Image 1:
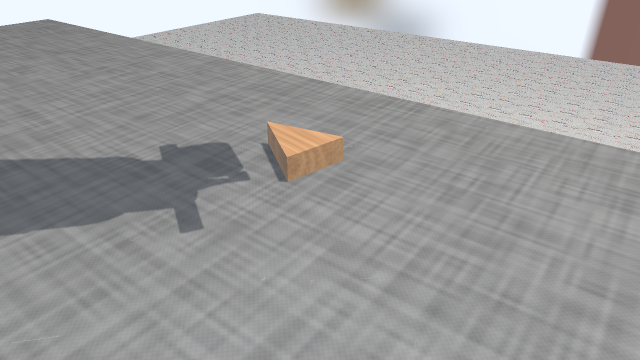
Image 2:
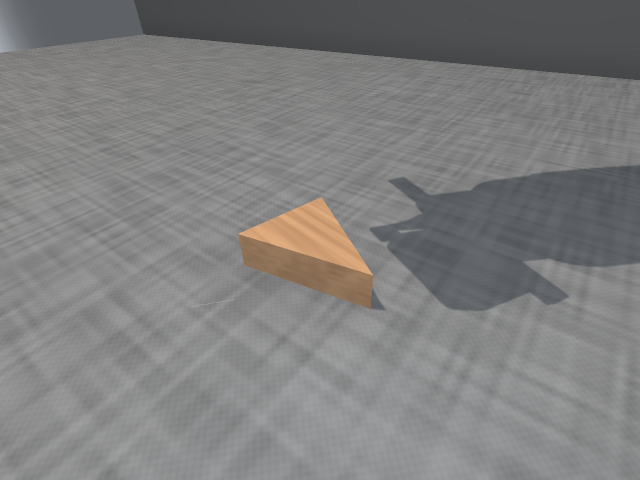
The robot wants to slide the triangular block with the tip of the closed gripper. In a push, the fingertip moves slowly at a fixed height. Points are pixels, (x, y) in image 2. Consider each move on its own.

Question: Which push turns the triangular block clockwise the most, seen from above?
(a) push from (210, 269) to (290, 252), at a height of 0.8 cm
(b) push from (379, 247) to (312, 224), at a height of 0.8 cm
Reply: (a)
